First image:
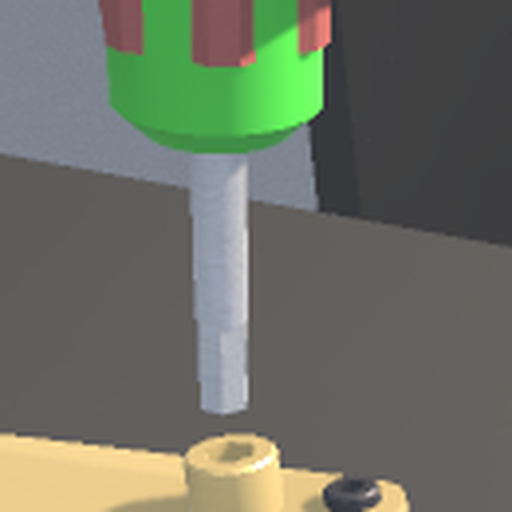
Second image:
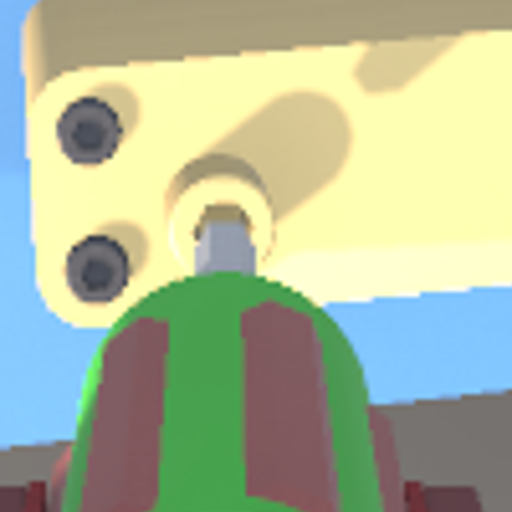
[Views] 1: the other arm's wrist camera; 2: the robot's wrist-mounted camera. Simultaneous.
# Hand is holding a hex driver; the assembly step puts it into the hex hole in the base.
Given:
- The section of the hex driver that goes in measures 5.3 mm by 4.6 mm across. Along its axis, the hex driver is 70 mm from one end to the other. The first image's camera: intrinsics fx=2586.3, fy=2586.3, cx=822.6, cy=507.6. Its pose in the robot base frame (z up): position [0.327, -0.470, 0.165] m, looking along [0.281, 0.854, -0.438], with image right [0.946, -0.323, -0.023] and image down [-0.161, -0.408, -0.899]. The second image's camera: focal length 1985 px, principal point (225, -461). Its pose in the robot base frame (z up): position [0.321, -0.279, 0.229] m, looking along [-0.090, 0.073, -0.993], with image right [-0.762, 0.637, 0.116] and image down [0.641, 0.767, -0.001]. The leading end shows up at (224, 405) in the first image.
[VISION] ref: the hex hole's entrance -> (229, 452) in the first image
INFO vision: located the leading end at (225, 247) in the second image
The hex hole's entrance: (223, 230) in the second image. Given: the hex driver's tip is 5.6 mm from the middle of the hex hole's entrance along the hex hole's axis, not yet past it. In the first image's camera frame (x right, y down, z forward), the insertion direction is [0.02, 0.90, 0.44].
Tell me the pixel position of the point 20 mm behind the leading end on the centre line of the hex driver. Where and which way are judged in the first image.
(219, 224)
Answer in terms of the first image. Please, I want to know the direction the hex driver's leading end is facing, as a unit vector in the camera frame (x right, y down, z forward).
[-0.09, 0.88, 0.47]
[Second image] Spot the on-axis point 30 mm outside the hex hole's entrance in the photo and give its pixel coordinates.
(270, 370)
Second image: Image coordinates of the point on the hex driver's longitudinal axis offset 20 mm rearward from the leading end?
(225, 341)
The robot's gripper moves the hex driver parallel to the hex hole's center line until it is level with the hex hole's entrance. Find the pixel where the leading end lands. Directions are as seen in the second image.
(218, 224)
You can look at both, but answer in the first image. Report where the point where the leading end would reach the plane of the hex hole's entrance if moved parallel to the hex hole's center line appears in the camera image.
(231, 455)
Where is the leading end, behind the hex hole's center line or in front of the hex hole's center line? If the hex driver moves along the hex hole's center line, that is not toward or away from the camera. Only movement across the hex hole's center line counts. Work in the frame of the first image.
In front
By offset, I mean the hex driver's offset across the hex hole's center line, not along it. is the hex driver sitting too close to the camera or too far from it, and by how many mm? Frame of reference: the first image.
too close to the camera, 1 mm
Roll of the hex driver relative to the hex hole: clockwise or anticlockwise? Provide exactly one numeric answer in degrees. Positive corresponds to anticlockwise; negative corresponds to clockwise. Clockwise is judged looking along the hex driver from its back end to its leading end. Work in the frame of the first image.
-4
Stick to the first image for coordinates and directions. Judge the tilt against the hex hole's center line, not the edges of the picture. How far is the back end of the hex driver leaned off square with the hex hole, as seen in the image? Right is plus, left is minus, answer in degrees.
5°
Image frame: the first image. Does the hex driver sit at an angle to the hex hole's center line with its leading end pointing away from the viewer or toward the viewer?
Away
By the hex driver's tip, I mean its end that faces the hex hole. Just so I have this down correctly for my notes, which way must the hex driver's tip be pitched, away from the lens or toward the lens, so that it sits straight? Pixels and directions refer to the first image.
Toward
